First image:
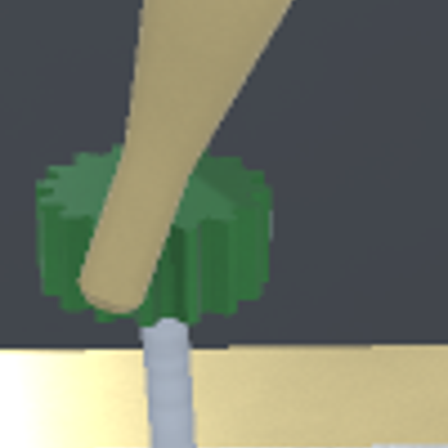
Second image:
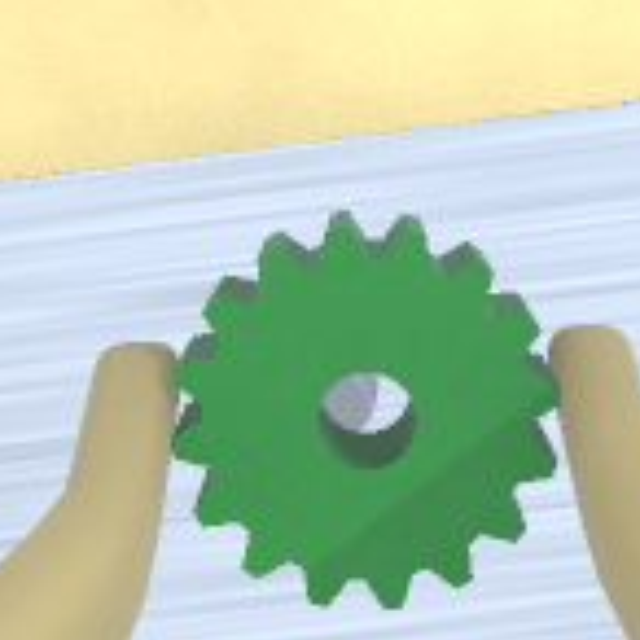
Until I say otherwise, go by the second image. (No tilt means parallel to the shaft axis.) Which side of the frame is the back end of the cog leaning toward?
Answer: Right

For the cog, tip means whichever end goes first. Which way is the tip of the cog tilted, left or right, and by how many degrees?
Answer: Left, 3 degrees

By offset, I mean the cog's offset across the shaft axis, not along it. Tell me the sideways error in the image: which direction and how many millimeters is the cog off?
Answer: Right, 2.1 mm

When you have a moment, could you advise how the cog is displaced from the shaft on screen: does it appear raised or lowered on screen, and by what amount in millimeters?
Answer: Raised, 1.2 mm

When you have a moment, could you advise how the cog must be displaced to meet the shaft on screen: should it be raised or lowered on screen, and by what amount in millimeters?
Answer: Lowered, 1.2 mm

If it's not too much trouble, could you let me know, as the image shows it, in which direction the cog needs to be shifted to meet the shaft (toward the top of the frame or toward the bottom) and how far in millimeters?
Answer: Toward the bottom of the frame, 1.2 mm

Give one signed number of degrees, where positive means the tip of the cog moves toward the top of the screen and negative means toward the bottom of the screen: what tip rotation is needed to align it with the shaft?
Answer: -2

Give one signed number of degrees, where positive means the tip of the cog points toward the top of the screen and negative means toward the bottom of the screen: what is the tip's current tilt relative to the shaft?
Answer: 2
